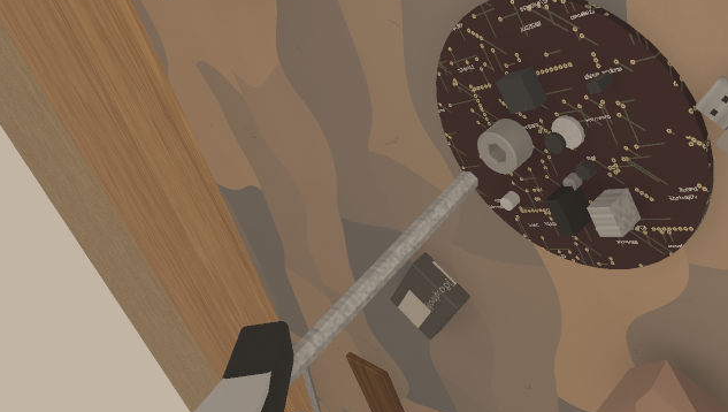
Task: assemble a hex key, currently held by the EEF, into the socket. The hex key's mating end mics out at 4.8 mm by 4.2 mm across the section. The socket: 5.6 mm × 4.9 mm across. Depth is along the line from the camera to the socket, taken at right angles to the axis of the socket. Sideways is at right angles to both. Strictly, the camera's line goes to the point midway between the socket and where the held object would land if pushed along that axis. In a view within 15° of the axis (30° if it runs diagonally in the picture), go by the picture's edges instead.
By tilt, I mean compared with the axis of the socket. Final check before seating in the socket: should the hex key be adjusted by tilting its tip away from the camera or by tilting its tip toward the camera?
It should be adjusted by tilting its tip 2.3° away from the camera.
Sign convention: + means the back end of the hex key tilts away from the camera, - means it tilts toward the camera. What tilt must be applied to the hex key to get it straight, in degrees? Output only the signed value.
-2.3
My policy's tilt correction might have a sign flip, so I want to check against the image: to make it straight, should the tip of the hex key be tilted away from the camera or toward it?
The tip should be tilted away from the camera.
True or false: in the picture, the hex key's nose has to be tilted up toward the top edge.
False
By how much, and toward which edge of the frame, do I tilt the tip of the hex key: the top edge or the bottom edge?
5.3° toward the bottom edge
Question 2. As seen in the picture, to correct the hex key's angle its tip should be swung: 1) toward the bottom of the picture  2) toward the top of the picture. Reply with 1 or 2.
1
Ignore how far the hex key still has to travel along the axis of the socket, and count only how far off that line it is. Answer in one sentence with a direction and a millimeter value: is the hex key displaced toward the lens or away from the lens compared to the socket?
It is displaced 3 mm toward the lens.
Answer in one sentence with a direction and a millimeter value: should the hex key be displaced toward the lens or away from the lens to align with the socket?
It should be displaced 3 mm away from the lens.
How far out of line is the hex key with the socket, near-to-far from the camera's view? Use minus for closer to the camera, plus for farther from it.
-3 mm
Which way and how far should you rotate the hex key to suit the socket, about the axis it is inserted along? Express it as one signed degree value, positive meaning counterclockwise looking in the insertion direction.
+8.4°
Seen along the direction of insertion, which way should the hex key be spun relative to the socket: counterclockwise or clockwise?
It should be spun counterclockwise.
